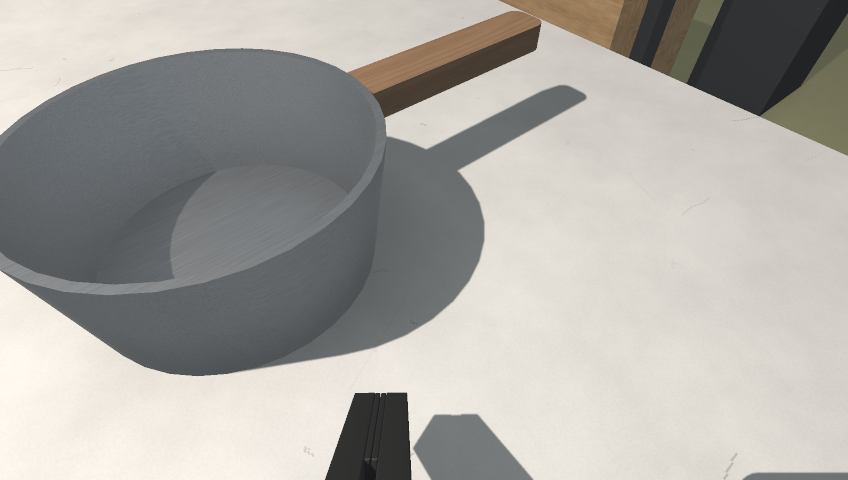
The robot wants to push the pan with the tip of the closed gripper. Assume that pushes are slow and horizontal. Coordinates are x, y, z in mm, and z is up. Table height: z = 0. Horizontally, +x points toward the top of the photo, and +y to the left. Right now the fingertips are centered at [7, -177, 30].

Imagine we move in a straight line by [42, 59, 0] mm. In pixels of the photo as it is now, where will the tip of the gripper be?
[217, 297]

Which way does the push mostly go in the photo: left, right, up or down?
left

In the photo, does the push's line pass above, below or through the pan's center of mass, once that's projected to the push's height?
Below it

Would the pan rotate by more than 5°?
Yes.

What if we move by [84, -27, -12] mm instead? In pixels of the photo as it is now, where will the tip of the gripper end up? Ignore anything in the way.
[458, 233]

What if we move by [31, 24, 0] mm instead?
[315, 323]

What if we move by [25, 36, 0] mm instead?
[276, 339]
